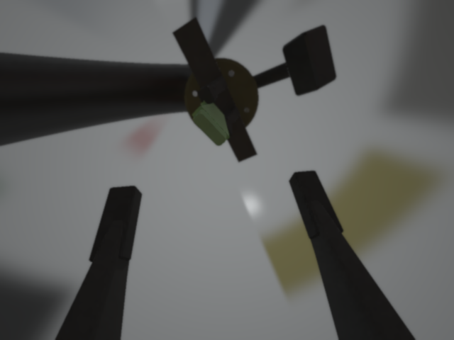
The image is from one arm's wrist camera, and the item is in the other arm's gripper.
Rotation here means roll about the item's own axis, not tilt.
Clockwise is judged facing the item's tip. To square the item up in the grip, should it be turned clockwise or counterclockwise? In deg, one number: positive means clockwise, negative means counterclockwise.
15.8
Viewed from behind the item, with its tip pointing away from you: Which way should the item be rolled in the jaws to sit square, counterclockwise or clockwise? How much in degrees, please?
counterclockwise, 15.8°
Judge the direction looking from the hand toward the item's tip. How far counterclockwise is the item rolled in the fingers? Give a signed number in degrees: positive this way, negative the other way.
-15.8
